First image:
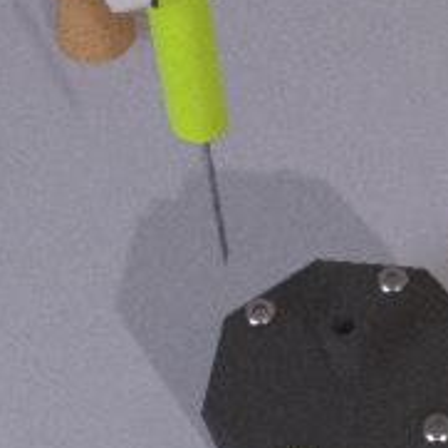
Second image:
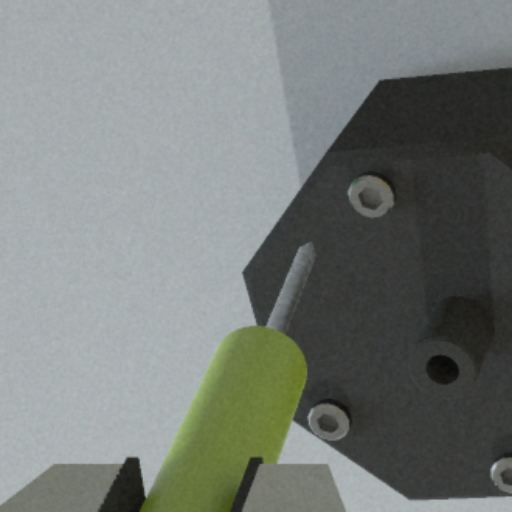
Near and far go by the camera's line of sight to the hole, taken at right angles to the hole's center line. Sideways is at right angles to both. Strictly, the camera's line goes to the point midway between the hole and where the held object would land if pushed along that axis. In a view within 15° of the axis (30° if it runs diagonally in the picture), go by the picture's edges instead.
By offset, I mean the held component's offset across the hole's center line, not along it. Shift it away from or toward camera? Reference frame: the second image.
Away
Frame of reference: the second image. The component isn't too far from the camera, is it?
No, it isn't.
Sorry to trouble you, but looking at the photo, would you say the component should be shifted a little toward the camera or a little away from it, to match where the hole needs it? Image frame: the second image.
away
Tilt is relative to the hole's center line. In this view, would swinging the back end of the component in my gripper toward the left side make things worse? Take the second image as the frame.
No
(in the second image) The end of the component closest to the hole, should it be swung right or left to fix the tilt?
It should be swung right.
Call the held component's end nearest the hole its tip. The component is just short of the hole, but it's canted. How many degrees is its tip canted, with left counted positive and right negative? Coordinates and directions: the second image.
+5.5°
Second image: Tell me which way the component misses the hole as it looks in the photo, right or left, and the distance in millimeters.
Left, 24 millimeters
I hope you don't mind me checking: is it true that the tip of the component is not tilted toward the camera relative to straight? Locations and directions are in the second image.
Yes
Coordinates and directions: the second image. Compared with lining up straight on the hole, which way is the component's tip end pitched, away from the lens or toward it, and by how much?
Away from the lens, 6.5°
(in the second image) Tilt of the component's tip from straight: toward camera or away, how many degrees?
Away, 6.5°
